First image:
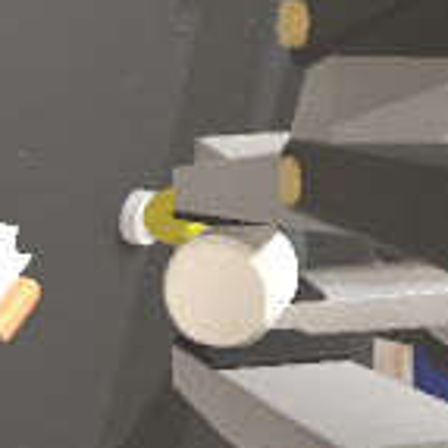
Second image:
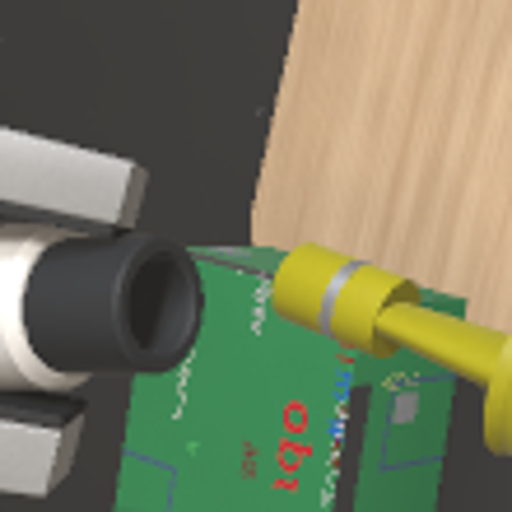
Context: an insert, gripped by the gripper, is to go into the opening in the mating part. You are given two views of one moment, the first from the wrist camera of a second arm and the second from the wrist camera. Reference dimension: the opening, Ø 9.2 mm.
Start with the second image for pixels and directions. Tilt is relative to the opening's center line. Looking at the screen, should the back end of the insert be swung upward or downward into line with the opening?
upward
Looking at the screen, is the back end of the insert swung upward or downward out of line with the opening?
downward
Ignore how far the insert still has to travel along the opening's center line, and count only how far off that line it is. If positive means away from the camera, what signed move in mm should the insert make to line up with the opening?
-18 mm
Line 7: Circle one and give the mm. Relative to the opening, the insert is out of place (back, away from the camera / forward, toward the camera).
Back, away from the camera, 18 mm
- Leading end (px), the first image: (166, 215)
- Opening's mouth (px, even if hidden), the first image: (267, 247)
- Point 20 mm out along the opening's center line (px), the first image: (300, 216)
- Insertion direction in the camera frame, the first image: [-0.27, 0.11, -0.96]
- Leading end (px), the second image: (296, 279)
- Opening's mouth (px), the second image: (162, 304)
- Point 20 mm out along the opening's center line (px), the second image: (344, 302)
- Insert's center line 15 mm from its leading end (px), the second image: (415, 327)
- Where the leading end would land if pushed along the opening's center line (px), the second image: (274, 280)
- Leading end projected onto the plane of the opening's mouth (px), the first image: (160, 220)
